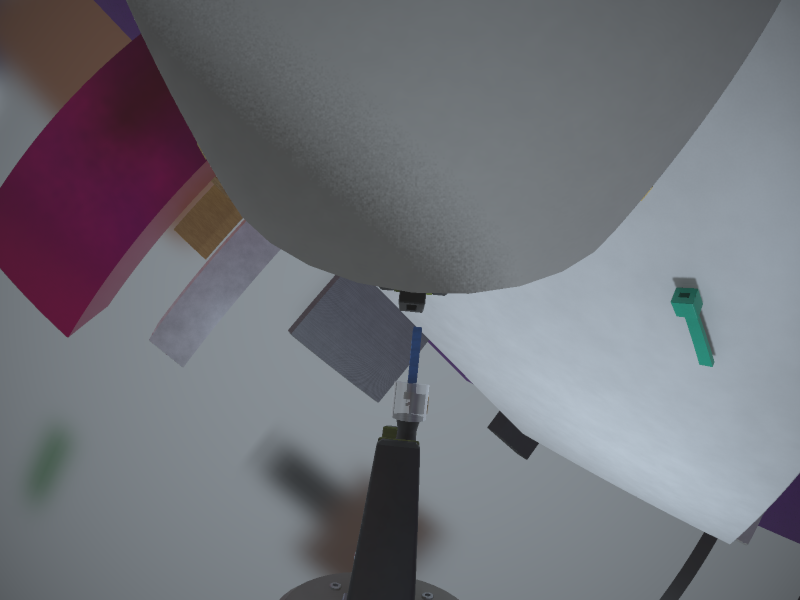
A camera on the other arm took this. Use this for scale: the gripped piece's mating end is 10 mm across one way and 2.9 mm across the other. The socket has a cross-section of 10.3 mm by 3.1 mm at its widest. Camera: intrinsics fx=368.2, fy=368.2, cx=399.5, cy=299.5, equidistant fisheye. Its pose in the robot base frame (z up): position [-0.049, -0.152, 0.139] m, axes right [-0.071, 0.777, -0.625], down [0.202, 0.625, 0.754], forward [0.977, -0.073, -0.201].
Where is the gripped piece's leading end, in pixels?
x=417, y=328
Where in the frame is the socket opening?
x=411, y=307
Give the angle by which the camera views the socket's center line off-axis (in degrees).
79
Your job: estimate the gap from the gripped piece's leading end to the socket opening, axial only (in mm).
7.0
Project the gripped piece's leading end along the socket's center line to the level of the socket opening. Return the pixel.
x=419, y=308
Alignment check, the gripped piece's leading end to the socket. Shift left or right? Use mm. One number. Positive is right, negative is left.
-2.7
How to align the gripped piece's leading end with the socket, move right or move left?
Left
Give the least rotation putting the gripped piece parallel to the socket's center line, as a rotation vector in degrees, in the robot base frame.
[0, 0, 0]
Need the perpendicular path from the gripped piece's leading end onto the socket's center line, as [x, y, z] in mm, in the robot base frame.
[0.3, -2.3, 1.5]
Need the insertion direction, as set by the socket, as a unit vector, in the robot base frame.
[0.00, -0.54, -0.84]
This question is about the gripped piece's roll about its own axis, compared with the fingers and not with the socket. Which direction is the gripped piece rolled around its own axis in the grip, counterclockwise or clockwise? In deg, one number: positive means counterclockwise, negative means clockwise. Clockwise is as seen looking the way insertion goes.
0
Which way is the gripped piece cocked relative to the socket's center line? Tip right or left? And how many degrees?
0°
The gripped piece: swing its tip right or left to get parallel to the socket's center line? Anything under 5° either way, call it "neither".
neither
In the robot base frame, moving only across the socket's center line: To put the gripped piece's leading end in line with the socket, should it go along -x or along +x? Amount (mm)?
0.3 mm +x
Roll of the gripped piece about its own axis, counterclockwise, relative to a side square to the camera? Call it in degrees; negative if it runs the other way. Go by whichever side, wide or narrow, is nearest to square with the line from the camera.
-1
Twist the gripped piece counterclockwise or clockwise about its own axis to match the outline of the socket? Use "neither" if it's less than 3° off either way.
neither
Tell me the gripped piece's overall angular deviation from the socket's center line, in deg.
0
